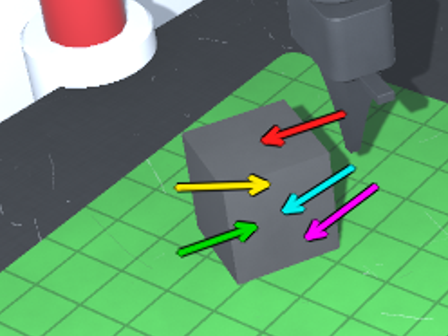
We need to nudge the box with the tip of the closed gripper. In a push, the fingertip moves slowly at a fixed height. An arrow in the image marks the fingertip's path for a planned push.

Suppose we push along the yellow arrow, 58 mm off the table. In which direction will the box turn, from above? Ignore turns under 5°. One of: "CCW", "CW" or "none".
CCW
